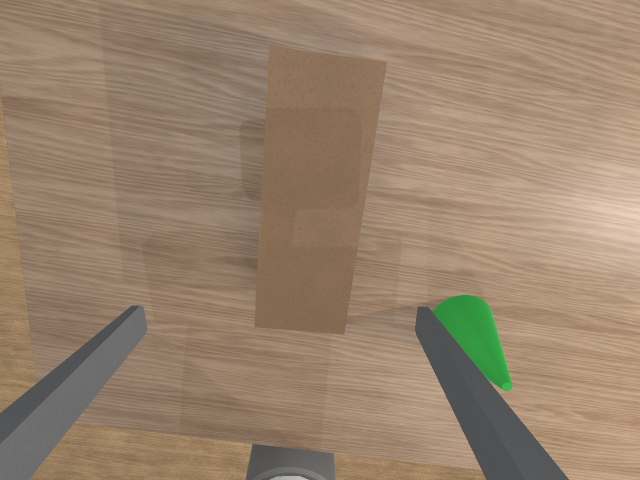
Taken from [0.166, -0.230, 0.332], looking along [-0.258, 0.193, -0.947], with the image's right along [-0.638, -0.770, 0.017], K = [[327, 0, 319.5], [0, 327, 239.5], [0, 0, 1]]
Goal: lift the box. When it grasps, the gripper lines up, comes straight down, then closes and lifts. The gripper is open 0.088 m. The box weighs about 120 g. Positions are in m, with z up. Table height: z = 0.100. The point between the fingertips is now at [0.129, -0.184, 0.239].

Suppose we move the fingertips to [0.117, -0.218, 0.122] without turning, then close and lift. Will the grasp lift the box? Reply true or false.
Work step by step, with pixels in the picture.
Open fingertips: [282, 201] and [416, 202]
Their height above the table: 0.022 m
Way in: a finger hits the box at [277, 220].
Answer: false
